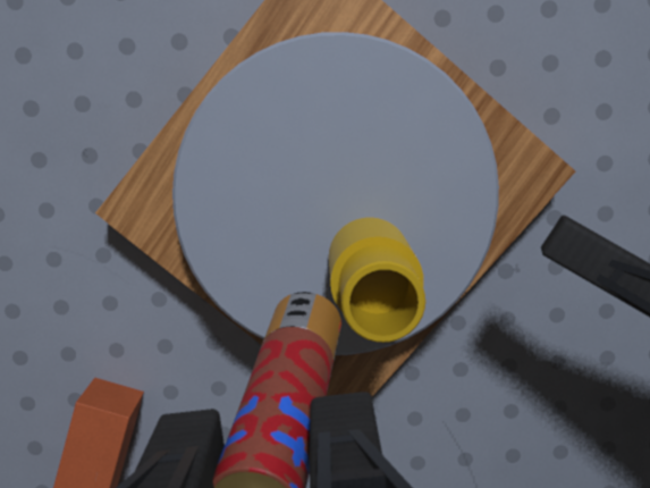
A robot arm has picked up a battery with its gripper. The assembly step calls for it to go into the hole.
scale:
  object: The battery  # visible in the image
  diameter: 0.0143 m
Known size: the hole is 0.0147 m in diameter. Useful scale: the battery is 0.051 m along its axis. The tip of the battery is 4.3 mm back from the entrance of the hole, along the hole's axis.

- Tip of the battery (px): [307, 320]
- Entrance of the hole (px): [383, 302]
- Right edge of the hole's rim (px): [418, 298]
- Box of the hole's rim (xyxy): [349, 269, 418, 335]
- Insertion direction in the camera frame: [0.01, -0.18, 0.98]
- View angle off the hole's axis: 17°
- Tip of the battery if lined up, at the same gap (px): [385, 308]
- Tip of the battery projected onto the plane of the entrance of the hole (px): [307, 314]
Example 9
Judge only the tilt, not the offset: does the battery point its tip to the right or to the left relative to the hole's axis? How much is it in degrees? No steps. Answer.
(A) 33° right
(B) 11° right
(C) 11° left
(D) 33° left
B
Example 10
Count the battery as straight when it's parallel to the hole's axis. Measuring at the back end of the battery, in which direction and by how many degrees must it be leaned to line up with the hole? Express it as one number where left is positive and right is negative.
-11°
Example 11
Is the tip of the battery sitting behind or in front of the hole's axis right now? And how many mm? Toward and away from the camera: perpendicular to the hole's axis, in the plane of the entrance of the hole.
0 mm
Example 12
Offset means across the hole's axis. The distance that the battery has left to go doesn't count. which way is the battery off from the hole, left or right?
left
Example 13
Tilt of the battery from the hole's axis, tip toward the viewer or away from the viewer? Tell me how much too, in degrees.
15° toward
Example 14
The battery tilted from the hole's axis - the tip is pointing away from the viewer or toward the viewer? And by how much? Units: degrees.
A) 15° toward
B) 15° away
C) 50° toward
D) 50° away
A
